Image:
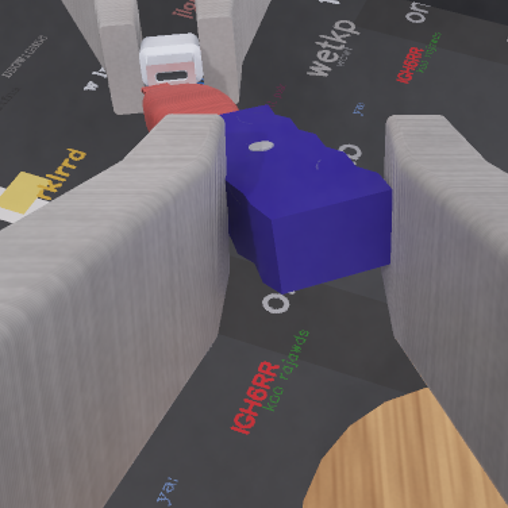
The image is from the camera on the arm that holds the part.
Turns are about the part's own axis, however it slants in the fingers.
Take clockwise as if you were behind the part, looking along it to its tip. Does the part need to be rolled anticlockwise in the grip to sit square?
No
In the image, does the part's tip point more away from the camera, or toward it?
Away
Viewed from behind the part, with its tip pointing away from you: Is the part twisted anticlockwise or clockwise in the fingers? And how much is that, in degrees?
Anticlockwise, 7 degrees
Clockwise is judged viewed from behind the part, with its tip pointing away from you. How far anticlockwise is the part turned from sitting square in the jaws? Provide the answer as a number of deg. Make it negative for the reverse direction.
7
